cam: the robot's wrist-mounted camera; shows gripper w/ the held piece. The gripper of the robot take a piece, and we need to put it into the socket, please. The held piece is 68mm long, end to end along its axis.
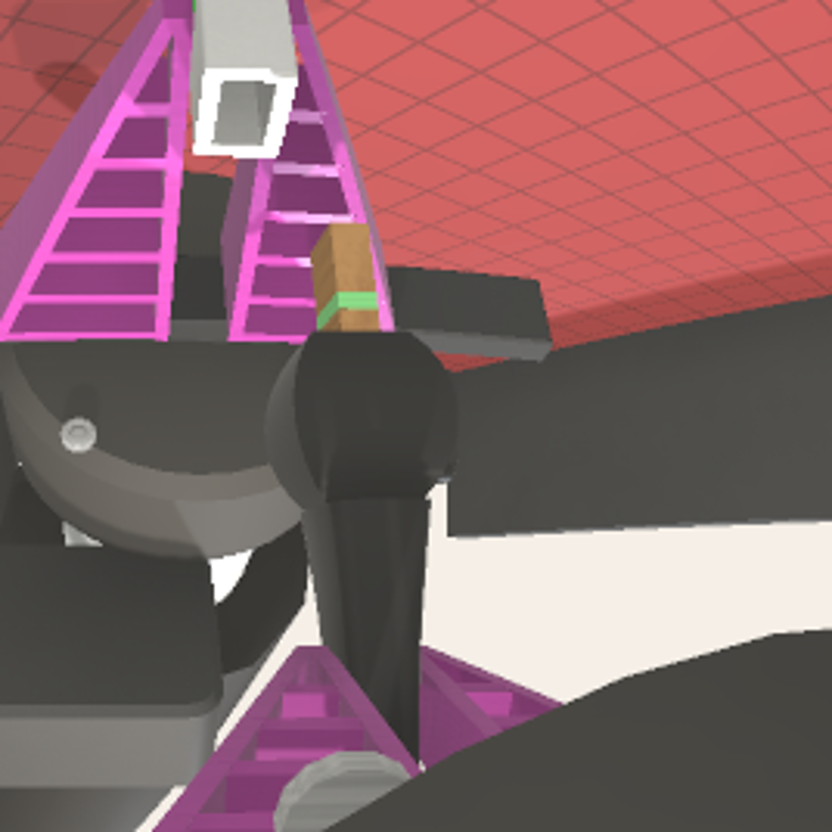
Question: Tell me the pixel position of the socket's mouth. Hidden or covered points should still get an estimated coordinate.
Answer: (243, 115)
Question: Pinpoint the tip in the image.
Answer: (337, 237)
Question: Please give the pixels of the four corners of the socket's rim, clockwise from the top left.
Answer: (223, 80), (276, 83), (261, 146), (213, 144)
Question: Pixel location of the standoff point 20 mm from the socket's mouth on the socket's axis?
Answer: (258, 290)
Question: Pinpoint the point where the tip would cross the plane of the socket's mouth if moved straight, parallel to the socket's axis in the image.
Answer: (326, 148)
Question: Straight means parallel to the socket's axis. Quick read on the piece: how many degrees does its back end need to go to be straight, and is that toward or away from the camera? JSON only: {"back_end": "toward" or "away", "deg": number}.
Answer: {"back_end": "toward", "deg": 12}
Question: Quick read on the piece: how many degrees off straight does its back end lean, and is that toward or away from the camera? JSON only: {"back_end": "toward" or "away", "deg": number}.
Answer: {"back_end": "away", "deg": 12}
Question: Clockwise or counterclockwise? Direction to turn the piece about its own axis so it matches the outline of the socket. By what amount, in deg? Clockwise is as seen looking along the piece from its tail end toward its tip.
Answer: 0°
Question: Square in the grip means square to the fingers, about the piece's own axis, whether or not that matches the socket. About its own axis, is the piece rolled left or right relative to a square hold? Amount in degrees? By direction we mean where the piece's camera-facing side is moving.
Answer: 0°
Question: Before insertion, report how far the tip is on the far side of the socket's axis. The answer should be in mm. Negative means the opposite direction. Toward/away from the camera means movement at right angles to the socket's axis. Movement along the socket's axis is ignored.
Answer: 7
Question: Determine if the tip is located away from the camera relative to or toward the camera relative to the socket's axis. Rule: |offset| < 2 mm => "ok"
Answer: away
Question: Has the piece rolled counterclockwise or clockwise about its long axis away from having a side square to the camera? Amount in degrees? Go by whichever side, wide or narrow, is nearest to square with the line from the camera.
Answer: 16° clockwise
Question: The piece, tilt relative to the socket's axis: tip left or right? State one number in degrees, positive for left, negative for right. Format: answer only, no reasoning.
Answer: 0
